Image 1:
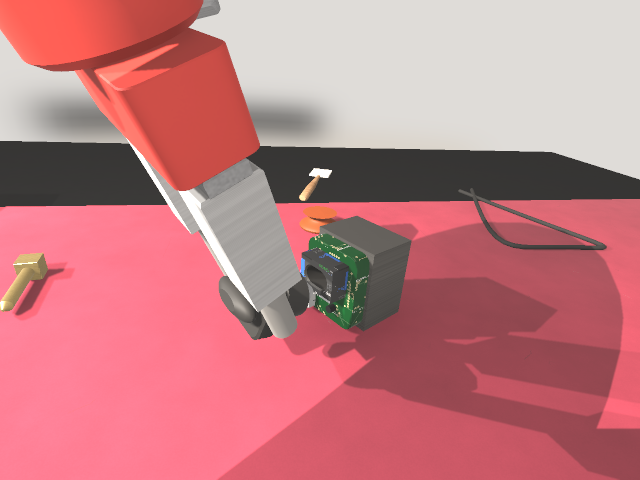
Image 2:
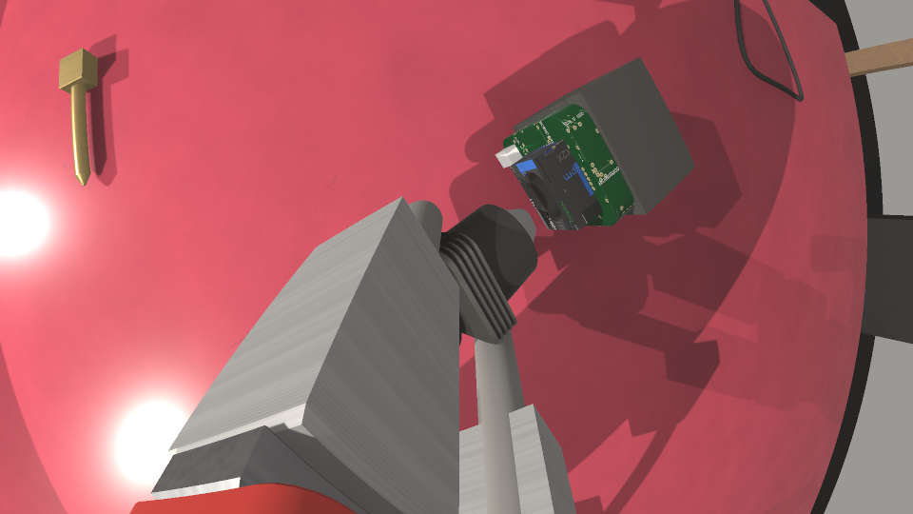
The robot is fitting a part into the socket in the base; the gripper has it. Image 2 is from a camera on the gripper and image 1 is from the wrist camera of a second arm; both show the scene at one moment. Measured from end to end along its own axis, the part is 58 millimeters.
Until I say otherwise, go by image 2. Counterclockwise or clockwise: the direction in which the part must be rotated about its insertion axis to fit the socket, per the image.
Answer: counterclockwise
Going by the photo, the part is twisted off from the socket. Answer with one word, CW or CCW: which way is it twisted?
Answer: CW
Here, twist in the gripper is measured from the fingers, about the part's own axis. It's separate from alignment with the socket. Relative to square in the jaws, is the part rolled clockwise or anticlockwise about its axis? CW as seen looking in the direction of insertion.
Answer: clockwise
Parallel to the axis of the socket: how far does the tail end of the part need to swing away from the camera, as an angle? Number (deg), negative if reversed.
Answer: +14
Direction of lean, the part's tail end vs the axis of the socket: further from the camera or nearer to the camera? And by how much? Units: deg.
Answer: nearer, 14°
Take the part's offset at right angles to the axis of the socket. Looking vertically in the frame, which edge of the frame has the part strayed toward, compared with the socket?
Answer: The bottom edge
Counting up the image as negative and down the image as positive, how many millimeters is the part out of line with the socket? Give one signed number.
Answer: +3.7 mm
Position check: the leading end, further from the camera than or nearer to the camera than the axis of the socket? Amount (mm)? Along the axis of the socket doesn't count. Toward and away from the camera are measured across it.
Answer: further, 3.5 mm
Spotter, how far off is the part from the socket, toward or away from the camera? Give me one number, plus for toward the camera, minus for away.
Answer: -3.5 mm
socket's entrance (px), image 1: [315, 277]
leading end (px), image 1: [307, 289]
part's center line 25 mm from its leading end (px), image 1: [276, 293]
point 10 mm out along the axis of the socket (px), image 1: [303, 282]
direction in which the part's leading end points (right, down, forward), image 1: [0.70, 0.00, 0.71]
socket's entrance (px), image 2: [542, 196]
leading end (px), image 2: [526, 221]
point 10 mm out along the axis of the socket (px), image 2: [523, 211]
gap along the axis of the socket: 10.4 mm
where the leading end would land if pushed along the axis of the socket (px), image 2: [545, 206]
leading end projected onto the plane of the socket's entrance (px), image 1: [319, 284]
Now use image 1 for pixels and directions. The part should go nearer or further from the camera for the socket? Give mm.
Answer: Further, 1.8 mm.
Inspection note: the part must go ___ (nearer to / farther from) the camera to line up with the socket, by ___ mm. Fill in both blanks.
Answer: Farther from, 1.8 mm
